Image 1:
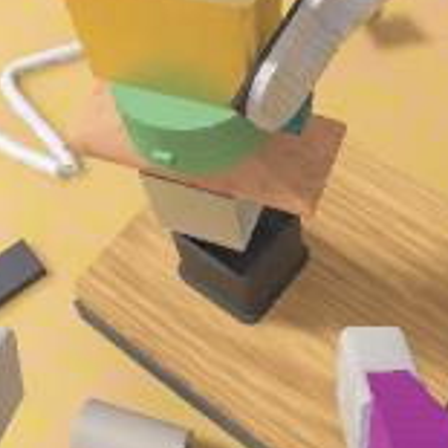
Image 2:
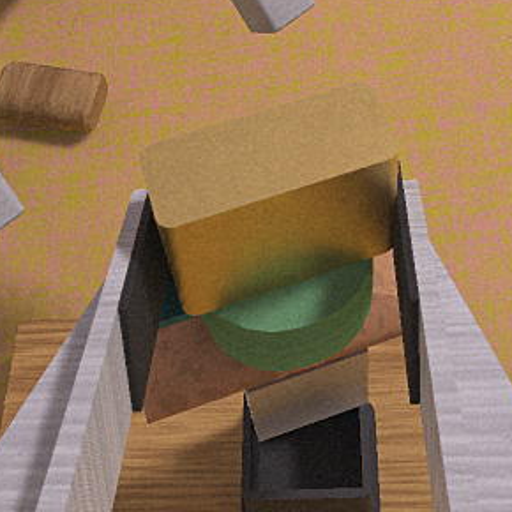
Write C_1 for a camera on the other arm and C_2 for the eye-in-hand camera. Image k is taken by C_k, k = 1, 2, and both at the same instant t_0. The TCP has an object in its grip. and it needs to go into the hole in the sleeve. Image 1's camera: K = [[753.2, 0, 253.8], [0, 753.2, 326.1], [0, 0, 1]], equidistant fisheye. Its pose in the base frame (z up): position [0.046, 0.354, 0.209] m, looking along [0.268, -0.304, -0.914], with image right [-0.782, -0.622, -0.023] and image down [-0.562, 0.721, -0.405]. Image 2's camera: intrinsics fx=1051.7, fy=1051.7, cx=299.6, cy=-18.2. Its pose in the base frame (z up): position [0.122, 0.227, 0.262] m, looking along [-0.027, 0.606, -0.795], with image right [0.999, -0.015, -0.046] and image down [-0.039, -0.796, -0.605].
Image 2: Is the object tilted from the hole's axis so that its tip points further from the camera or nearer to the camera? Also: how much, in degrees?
0.0 deg

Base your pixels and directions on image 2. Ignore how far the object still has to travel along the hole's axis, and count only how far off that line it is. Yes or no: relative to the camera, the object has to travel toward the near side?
Yes

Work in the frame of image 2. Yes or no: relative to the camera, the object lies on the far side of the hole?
Yes

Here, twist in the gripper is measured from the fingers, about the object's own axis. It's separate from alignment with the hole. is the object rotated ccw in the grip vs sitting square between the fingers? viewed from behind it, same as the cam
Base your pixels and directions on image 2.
yes

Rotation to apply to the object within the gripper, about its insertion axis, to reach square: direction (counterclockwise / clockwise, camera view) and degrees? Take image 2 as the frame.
clockwise, 17.8°

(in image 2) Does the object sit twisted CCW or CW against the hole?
It sits twisted 17.8° CCW.

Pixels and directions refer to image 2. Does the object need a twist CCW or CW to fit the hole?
It needs a 17.8° twist CW.
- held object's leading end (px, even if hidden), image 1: [218, 203]
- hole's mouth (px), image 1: [235, 223]
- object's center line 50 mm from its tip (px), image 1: [184, 59]
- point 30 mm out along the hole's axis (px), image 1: [222, 158]
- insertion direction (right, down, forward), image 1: [0.07, 0.35, 0.94]
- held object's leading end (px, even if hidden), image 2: [296, 370]
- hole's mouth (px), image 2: [305, 430]
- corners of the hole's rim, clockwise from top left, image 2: [252, 378], [357, 375], [363, 487], [249, 490]
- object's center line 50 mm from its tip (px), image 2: [279, 237]
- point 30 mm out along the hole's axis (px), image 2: [298, 369]
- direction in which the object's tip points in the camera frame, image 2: [0.05, 0.67, 0.74]
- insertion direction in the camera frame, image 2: [0.05, 0.67, 0.74]
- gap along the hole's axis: 18 mm
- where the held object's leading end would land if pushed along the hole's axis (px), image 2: [300, 406]
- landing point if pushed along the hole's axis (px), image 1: [226, 239]

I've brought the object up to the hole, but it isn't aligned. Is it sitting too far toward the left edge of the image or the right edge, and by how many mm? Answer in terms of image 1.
The left edge, 3 mm

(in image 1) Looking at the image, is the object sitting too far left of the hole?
Yes

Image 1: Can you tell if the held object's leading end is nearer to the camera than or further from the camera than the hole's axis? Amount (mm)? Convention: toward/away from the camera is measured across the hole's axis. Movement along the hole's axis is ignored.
nearer, 4 mm

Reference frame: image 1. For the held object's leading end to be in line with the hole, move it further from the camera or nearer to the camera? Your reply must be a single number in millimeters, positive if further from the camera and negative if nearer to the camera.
4
